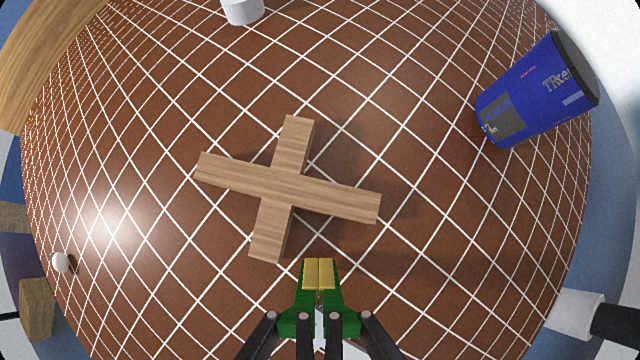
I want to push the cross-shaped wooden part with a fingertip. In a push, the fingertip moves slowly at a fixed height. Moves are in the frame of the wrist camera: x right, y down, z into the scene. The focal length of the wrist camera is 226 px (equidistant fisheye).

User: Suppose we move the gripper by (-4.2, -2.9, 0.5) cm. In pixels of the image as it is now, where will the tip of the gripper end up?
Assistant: (258, 222)

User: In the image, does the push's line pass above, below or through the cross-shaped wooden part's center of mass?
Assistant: Below it

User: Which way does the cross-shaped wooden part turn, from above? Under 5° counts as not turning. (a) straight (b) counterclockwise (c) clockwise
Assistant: c
